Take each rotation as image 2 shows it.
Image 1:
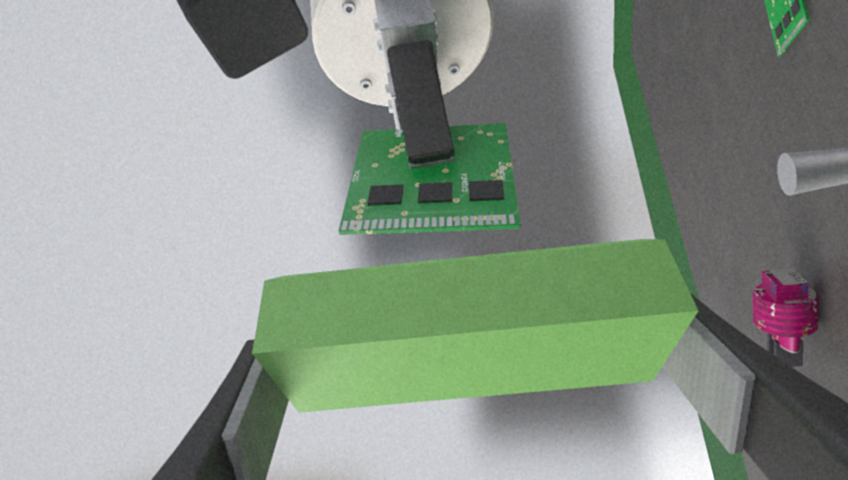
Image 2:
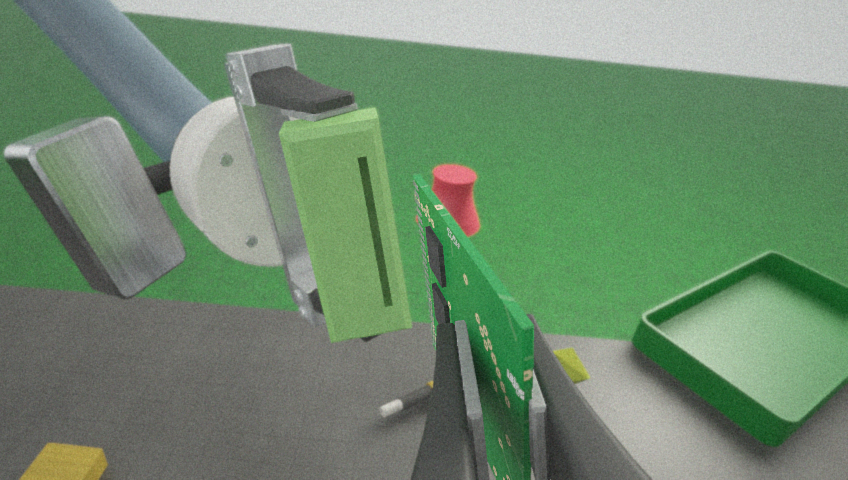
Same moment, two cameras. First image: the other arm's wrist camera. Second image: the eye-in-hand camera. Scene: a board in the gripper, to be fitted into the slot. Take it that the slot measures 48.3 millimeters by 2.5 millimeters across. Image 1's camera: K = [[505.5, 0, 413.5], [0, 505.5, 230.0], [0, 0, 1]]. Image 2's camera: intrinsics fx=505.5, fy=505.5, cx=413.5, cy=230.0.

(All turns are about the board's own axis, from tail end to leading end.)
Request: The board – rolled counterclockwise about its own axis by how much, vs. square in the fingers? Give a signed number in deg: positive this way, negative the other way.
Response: -1
